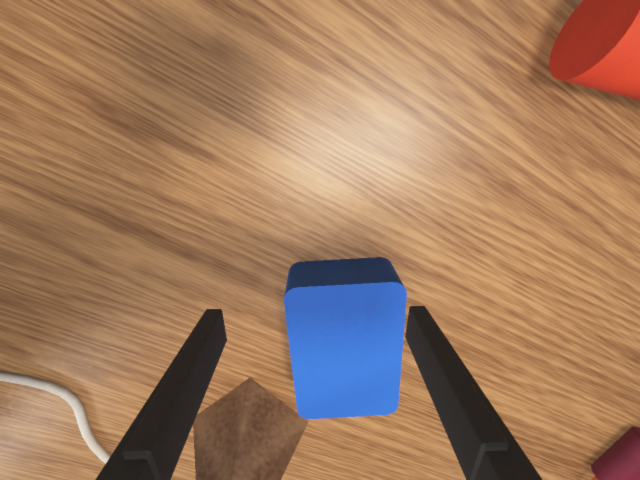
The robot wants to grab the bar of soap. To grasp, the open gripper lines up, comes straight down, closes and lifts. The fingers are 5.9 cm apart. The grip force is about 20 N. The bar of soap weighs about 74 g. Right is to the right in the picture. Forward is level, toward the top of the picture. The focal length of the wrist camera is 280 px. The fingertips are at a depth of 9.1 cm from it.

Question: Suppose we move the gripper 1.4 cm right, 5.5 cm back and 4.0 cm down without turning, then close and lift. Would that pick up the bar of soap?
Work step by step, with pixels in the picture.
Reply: Open fingertips: [286, 359] and [397, 357]
Their height above the table: 0.7 cm
Way in: clear.
The fingers overlap it by 1.6 cm from their tips.
Width at the pads: 5.0 cm
Once gripped, the pads press on it head-on.
Weight: about 74 g
Center of mass: [344, 340], 1.6 cm horizontally from the middle of where it's gripped
The pads can hold that.
Answer: Yes.
